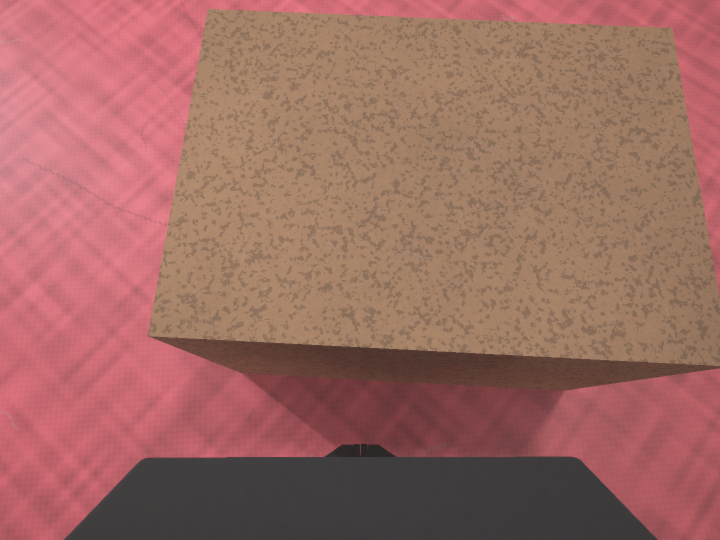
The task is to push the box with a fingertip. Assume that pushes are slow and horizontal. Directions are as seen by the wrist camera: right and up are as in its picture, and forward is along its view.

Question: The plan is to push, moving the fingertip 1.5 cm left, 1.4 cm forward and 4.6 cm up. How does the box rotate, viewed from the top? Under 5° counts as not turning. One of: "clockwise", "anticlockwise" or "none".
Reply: clockwise

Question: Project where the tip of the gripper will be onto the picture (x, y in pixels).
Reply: (313, 297)

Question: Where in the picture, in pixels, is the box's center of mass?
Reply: (417, 232)
